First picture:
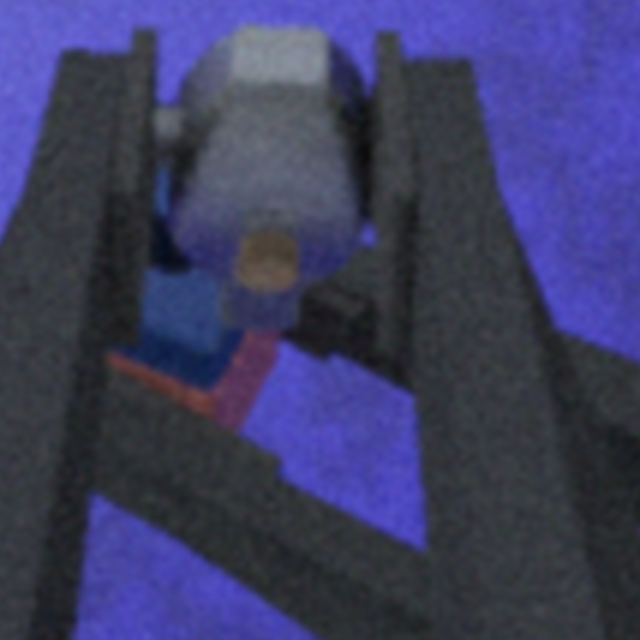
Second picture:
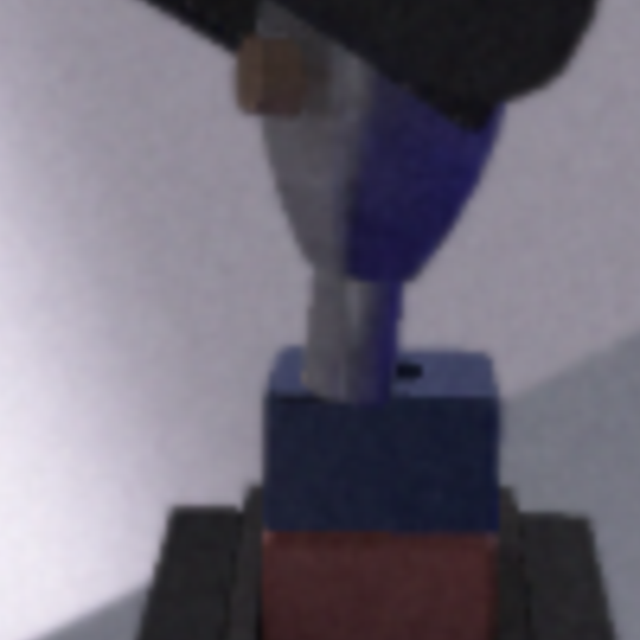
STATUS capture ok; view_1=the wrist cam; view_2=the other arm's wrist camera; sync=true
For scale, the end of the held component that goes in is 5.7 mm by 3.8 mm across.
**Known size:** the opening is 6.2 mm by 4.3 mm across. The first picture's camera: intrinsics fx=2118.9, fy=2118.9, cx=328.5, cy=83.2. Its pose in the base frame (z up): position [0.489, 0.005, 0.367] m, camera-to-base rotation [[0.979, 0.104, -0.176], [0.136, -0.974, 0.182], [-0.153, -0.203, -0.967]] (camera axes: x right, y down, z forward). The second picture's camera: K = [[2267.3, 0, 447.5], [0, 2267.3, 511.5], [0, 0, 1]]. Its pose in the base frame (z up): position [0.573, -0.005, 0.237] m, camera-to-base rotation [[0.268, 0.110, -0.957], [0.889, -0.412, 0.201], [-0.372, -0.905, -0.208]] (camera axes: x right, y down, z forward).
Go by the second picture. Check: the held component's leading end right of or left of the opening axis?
Left
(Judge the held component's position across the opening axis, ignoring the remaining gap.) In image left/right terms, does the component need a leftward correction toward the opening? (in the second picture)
No
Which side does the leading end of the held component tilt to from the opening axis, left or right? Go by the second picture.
Left
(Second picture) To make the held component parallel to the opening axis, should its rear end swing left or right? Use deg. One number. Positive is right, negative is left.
-5
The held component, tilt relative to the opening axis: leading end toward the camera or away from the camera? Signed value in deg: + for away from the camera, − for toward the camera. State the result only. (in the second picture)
0
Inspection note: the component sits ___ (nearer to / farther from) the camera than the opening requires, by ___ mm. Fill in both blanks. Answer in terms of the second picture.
Nearer to, 8.5 mm
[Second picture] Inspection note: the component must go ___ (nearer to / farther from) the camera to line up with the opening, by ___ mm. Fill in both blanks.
Farther from, 8.5 mm
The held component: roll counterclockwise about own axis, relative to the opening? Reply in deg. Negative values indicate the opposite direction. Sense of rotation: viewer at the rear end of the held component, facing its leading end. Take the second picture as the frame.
25
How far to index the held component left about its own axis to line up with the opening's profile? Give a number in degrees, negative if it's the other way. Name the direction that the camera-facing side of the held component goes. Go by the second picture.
25
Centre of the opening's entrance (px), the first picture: (161, 242)
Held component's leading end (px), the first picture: (257, 308)
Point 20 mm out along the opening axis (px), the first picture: (153, 94)
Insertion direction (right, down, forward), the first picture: [-0.04, 0.54, 0.84]
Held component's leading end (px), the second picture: (346, 393)
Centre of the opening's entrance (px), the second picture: (383, 370)
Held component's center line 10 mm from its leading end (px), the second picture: (366, 199)
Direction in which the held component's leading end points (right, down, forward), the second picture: [-0.11, 0.97, 0.24]
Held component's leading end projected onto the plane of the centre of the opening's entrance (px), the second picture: (346, 400)
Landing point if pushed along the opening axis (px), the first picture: (257, 310)
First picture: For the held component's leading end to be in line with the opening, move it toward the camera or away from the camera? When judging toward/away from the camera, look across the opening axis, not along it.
Away
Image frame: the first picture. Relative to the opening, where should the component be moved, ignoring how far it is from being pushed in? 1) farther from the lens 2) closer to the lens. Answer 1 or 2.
1
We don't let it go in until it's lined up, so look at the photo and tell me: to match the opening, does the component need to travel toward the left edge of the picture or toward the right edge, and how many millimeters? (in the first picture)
Toward the left edge, 6.8 mm
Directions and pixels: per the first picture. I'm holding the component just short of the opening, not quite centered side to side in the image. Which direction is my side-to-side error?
Rightward.
